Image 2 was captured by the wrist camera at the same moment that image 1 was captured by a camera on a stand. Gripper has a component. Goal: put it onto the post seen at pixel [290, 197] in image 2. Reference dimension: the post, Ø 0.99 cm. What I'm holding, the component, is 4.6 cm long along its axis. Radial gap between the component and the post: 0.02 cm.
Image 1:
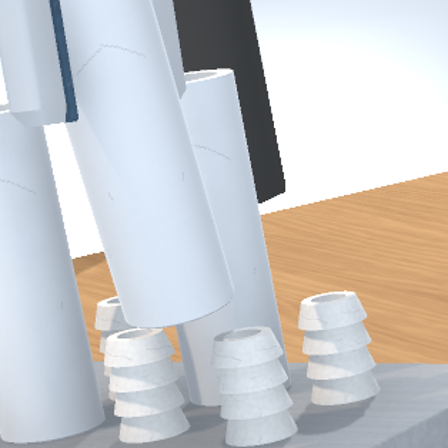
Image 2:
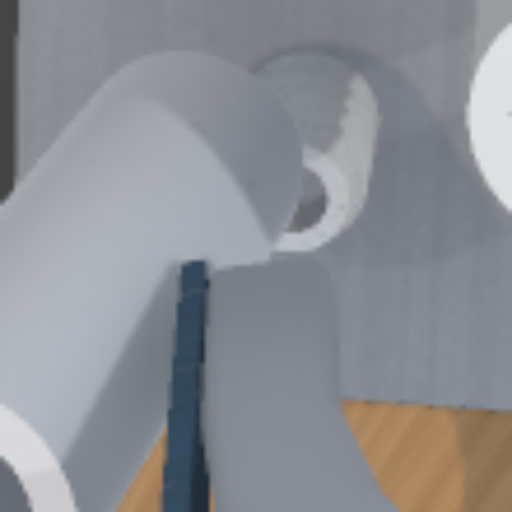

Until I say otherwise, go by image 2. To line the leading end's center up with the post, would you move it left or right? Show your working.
Leading end at [192, 158], post at [290, 197]
Gap along the axis ≈ 5.3 mm
Pushed straight on, it lands at [202, 128]
Its miss has a component of 103.1 px left
Scale that way ≈ 15.2 px/mm
Offset = 103.1 / 15.2 = 6.8 mm
Answer: Right
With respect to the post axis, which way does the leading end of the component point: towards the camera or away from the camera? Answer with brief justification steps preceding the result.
Leading end at [192, 158]
30 mm back along its center line: [42, 367]
If it were straight, that would be at [125, 366]
The difference has a component of 27.3 px away from the camera
At about 16.83 px/mm, that's 27.3 / 16.83 = 1.6 mm
Its back end leans asin(1.6 / 30) = 3° that way, so its leading end points towards the camera
Answer: Towards
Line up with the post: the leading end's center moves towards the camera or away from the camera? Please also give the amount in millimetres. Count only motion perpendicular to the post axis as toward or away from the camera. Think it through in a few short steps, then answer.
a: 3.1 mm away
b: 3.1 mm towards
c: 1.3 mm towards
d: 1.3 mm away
Image 2: leading end at [192, 158], post at [290, 197]
Image 1: leading end at [180, 307], post at [242, 334]
Let g be the gap along the axis, d the offset away from image 2's camera, and s the offset to the right in image 2
s ≈ -6.8 mm
In image 2 it looks -1.0 mm out along the axis: 0.39 g + 0.92 d + 0.04 s = -1.0
In image 1 it looks 4.9 mm out along the axis: 0.98 g - 0.16 d + 0.12 s = 4.9
Solving: g = 5.3 mm, d = -3.1 mm
Answer: a
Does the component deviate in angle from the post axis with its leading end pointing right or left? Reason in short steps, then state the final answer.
Leading end at [192, 158]
30 mm back along its center line: [42, 367]
If it were straight, that would be at [125, 366]
The difference has a component of 80.1 px left
At about 18.39 px/mm, that's 80.1 / 18.39 = 4.4 mm
Its back end leans asin(4.4 / 30) = 8° that way, so its leading end points right
Answer: Right
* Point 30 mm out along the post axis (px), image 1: [200, 113]
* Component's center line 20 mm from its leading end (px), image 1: [138, 165]
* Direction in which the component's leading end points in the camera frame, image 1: [0.19, 0.89, 0.42]
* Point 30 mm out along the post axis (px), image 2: [242, 405]
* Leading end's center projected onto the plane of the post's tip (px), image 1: [188, 345]
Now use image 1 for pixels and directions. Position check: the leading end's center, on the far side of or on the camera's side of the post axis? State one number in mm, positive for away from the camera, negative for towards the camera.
-1.4
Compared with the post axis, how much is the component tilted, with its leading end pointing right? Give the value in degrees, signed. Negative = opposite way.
5
